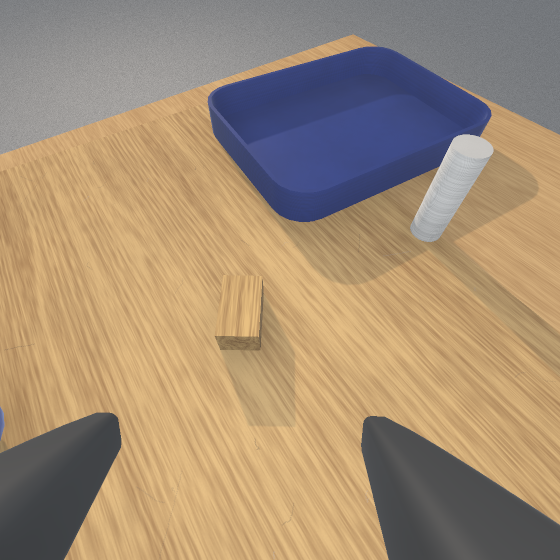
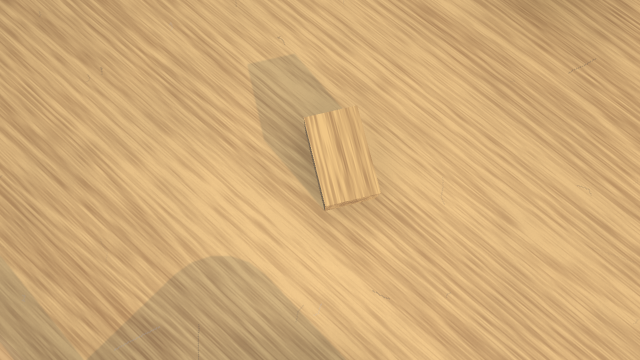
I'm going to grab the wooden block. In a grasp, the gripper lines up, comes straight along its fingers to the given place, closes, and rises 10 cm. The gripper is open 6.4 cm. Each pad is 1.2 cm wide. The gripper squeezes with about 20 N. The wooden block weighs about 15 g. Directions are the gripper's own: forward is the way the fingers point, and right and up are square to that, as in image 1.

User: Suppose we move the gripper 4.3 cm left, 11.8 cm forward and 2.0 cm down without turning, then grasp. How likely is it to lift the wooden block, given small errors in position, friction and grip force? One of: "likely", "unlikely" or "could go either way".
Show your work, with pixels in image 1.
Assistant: Open fingertips: (145, 318) and (247, 320)
Their height above the table: 1.7 cm
Way in: a finger hits the wooden block at (250, 336).
Answer: unlikely
